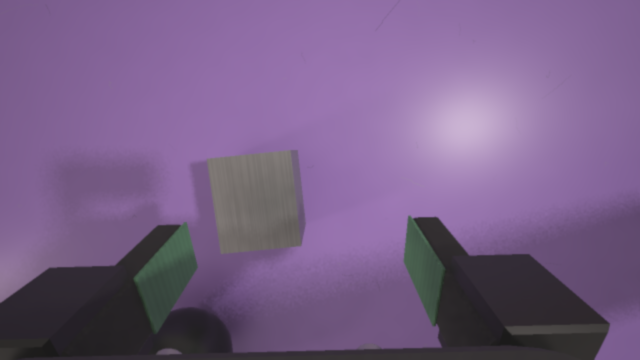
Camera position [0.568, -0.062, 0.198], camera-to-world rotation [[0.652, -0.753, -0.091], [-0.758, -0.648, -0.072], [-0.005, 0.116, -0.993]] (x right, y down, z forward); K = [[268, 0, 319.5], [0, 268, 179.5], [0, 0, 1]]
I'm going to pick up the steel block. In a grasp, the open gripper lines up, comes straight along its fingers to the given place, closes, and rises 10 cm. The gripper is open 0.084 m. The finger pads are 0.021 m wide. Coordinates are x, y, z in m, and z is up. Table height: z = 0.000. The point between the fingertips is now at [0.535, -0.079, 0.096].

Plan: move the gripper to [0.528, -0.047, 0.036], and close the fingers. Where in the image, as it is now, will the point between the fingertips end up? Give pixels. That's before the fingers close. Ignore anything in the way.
[258, 183]

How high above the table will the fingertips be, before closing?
0.036 m

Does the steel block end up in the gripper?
Yes.

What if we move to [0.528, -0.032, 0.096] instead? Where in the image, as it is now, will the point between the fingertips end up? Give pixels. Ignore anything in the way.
[193, 176]

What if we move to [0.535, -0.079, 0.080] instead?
[301, 229]

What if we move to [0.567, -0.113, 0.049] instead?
[387, 210]
